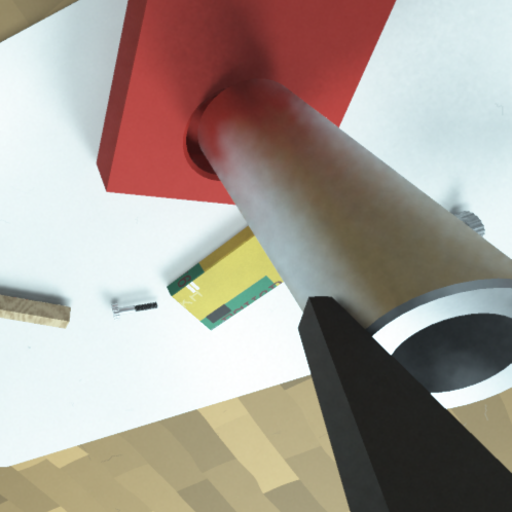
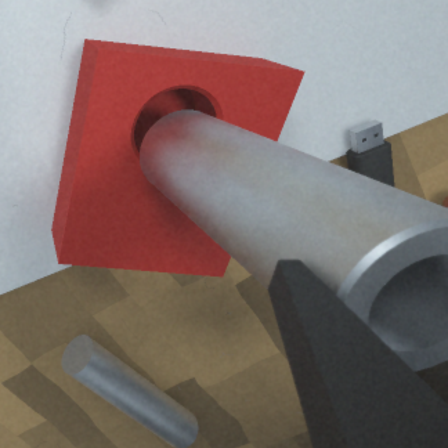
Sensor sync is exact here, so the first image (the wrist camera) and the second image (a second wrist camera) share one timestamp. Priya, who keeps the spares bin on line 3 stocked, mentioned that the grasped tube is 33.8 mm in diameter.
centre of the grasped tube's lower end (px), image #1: [246, 125]
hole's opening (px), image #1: [233, 135]
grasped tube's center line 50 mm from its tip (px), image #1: [310, 197]
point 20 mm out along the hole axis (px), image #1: [256, 153]
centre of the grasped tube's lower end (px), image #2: [180, 151]
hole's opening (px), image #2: [176, 131]
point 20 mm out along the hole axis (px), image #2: [196, 148]
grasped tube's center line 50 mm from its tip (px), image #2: [252, 196]
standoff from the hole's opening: 8.1 mm
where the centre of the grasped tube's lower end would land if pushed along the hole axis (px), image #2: [173, 144]
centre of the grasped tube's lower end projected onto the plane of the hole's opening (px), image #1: [237, 119]
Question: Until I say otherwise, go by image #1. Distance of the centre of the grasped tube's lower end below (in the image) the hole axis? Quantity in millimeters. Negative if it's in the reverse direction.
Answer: -6.0
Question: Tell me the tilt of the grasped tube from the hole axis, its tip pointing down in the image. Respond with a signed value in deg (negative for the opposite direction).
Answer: -5
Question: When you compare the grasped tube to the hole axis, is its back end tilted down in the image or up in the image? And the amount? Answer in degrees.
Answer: down, 5 degrees
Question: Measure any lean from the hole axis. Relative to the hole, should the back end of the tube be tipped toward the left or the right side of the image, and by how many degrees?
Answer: Toward the right side, 3 degrees
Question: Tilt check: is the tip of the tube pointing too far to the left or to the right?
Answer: right
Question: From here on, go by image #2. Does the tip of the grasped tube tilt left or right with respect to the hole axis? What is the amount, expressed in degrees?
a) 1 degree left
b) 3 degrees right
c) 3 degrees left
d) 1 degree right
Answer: c
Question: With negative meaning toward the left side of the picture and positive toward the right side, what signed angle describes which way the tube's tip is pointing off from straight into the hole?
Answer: -3°
